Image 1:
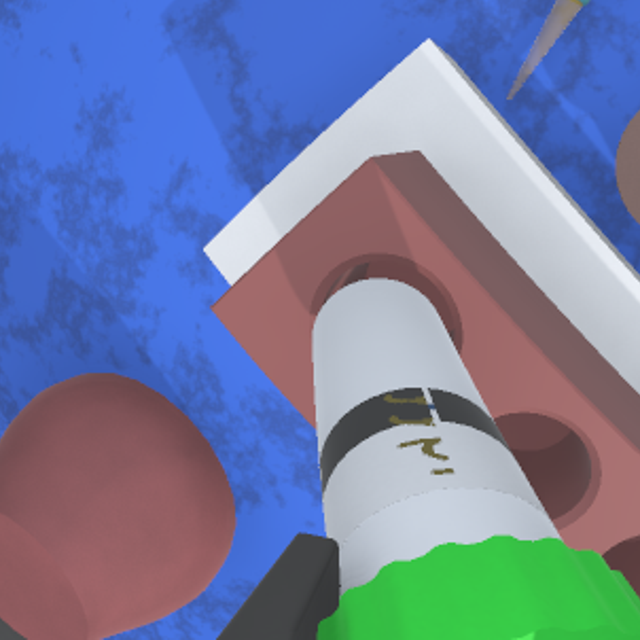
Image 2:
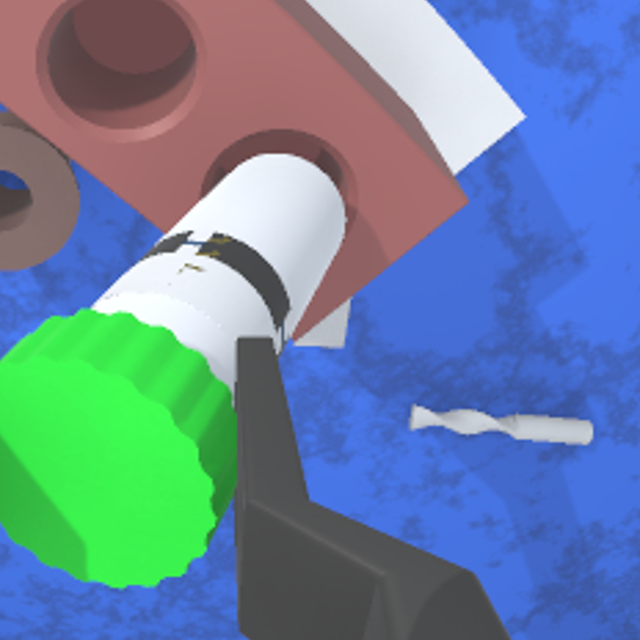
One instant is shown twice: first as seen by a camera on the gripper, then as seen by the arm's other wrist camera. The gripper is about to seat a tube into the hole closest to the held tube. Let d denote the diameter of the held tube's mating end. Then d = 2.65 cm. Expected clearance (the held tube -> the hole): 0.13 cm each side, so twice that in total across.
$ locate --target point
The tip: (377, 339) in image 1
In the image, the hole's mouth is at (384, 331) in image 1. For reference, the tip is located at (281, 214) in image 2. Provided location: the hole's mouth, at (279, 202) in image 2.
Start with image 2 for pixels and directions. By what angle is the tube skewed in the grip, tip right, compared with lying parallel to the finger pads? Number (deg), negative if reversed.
19
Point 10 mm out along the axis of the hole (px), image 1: (372, 345)

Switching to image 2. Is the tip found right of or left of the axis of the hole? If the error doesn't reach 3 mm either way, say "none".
none

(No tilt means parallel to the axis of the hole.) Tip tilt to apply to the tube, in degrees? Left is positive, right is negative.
+18°
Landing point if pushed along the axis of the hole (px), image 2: (279, 202)
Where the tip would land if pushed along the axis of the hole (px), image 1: (384, 331)
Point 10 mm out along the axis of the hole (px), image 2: (283, 224)
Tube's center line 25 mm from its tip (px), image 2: (246, 260)
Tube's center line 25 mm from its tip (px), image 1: (394, 399)

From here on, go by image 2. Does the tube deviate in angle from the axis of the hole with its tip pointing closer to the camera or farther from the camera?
Farther

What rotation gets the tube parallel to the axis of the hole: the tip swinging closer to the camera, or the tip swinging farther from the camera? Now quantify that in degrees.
10° closer
